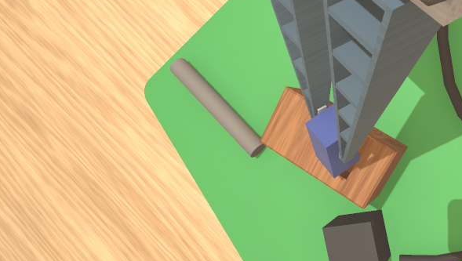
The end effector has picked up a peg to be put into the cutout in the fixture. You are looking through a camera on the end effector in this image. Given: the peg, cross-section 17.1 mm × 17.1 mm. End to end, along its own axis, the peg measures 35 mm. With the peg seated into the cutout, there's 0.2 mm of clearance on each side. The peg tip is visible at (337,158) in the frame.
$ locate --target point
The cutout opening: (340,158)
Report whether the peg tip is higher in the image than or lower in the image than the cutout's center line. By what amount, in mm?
1 mm higher

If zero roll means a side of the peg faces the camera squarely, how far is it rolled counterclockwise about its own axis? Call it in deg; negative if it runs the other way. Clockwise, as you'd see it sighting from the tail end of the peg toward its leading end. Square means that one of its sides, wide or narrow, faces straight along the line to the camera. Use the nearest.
25

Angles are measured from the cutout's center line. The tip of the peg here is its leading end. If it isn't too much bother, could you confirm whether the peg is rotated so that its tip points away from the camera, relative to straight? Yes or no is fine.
Yes

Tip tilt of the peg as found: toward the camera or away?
As found, the tip is tilted 22° away from the camera.

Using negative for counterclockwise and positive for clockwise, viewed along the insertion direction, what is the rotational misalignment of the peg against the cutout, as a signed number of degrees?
+18°

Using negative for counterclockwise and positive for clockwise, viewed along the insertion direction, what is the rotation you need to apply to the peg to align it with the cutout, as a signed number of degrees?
-18°

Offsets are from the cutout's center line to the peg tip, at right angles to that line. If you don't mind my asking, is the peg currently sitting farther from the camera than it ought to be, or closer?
closer

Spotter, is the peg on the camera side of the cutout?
Yes

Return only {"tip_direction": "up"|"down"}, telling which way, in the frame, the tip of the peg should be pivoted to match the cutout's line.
{"tip_direction": "up"}

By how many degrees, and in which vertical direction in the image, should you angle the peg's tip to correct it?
26° up
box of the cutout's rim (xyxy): [321, 137, 361, 179]
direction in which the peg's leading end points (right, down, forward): [0.12, 0.44, 0.89]
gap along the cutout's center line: 8 mm
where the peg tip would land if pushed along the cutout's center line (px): (342,156)
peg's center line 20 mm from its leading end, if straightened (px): (325,162)
